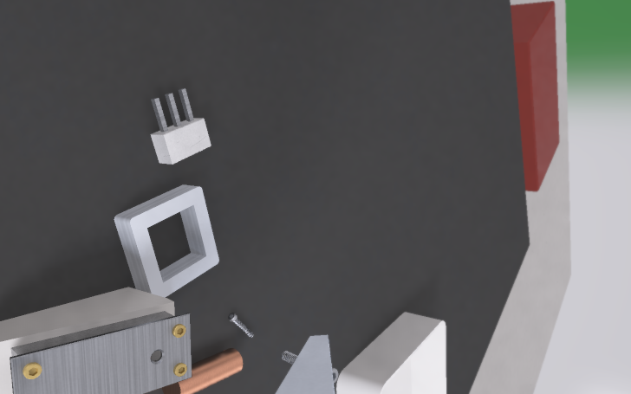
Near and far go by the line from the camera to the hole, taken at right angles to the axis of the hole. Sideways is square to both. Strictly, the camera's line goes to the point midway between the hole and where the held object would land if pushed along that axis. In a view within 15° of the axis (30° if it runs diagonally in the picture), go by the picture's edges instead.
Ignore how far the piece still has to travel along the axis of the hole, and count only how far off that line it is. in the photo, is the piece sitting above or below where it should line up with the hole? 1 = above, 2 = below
1
